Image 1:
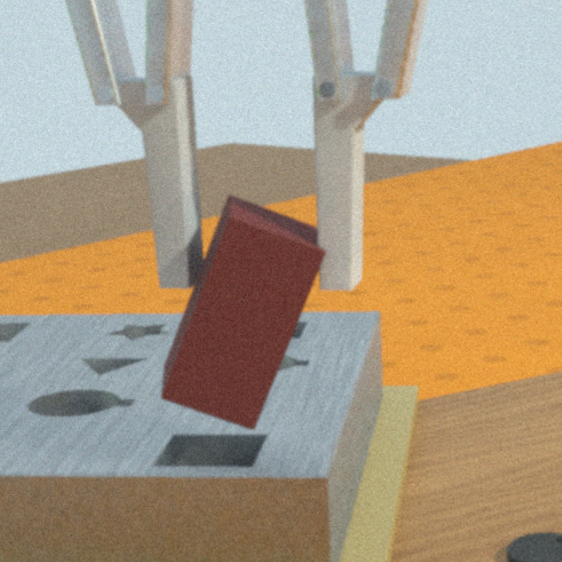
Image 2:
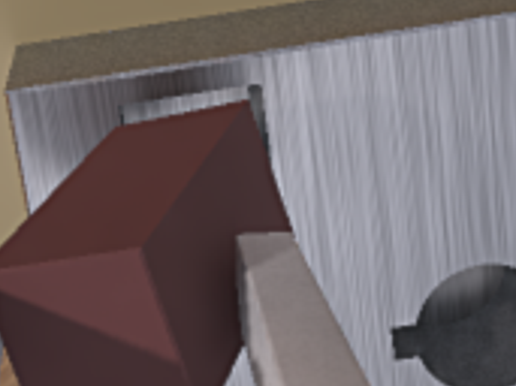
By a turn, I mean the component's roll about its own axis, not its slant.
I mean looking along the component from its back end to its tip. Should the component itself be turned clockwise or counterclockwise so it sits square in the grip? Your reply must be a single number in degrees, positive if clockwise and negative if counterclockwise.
18
